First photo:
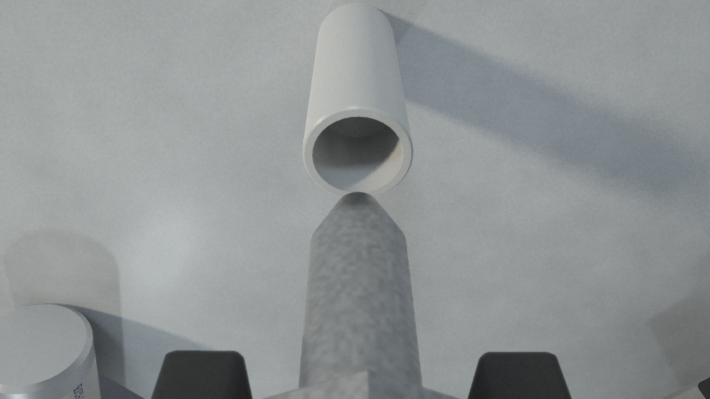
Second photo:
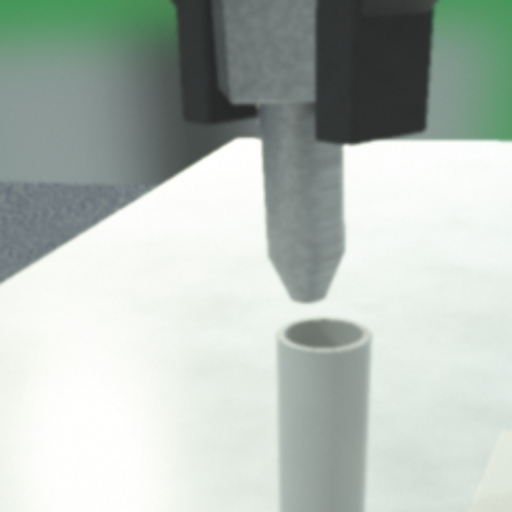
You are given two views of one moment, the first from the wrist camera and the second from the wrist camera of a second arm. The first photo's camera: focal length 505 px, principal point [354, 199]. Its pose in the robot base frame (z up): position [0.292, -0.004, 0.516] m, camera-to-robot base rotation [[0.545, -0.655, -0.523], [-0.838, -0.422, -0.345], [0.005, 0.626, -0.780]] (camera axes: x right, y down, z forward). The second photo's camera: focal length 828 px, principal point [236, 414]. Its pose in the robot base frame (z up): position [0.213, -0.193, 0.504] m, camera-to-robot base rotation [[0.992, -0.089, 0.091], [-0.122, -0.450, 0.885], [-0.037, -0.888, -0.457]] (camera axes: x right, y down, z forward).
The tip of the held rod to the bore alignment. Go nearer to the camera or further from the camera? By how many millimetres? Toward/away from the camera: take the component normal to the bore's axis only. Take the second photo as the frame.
Further, 3.2 mm
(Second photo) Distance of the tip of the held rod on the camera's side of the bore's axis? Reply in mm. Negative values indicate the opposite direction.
+3.2
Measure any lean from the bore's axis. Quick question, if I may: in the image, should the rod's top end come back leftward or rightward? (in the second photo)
It should come back 2° rightward.
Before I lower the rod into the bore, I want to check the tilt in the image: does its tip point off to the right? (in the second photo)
Yes
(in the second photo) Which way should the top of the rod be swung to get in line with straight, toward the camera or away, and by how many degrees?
Away from the camera, 2°
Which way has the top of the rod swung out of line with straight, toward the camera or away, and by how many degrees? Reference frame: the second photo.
Toward the camera, 2°
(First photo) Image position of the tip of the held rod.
[357, 207]
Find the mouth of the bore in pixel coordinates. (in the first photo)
[357, 156]
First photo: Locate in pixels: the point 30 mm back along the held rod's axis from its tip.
[360, 362]
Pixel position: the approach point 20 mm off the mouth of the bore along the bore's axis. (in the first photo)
[359, 229]
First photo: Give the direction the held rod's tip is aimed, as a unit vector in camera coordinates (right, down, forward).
[-0.01, -0.67, 0.74]
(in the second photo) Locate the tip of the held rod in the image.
[307, 296]
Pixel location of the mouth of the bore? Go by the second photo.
[323, 333]
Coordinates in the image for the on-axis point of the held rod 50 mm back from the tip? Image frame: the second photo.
[297, 25]
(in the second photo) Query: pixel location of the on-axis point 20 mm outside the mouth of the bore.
[324, 239]
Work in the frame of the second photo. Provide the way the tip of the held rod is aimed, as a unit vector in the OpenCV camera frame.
[0.08, 0.87, 0.49]
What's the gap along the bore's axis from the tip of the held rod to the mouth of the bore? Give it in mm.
9.2 mm
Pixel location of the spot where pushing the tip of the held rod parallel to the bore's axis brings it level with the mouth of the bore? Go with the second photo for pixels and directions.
[307, 338]
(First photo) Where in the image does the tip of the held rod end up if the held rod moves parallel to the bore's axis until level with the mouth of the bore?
[357, 176]
